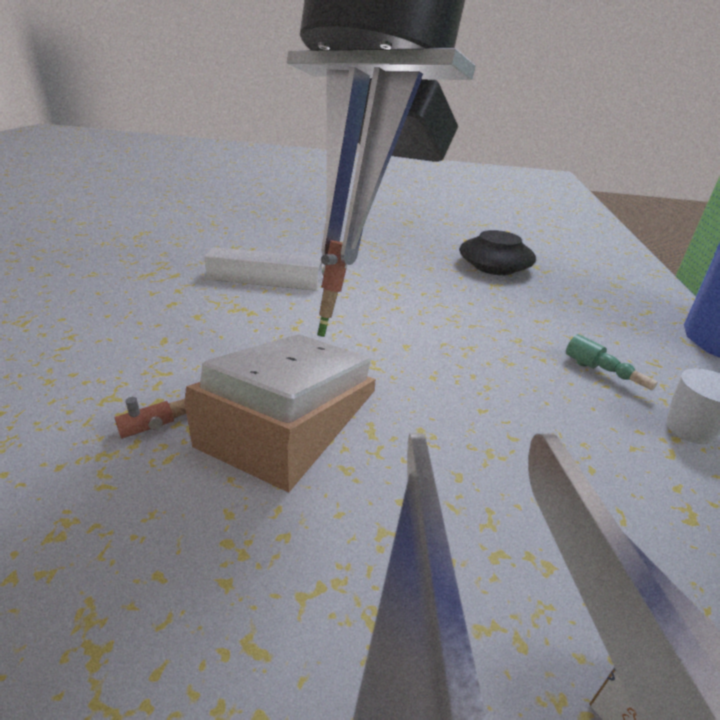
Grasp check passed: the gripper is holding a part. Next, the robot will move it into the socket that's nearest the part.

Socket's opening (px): (321, 348)
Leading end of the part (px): (320, 335)
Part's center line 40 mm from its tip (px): (337, 261)
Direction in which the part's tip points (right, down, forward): [-0.23, 0.93, 0.29]
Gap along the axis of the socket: 6.5 mm
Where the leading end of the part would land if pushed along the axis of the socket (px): (318, 347)
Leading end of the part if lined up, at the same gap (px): (323, 336)

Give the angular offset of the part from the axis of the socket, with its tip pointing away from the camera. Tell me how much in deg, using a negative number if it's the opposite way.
1

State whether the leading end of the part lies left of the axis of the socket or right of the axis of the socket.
Left

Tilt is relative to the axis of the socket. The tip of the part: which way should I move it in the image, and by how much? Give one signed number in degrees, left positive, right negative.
-2°

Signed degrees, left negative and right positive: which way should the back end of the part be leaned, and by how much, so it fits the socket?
-2°
